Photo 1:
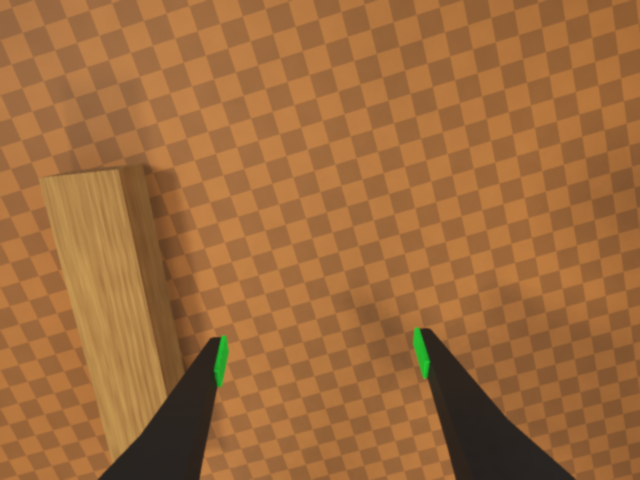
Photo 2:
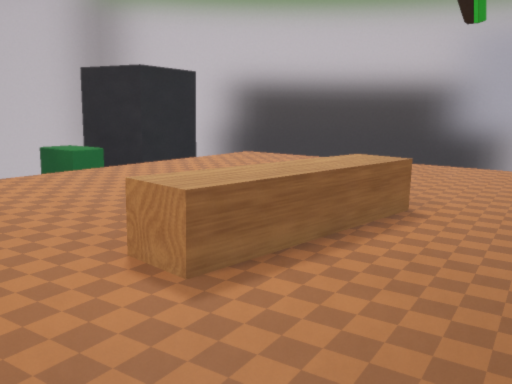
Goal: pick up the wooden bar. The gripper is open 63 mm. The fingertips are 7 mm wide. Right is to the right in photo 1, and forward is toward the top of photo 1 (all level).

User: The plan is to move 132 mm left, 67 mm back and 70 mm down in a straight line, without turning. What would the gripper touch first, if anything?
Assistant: The wooden bar
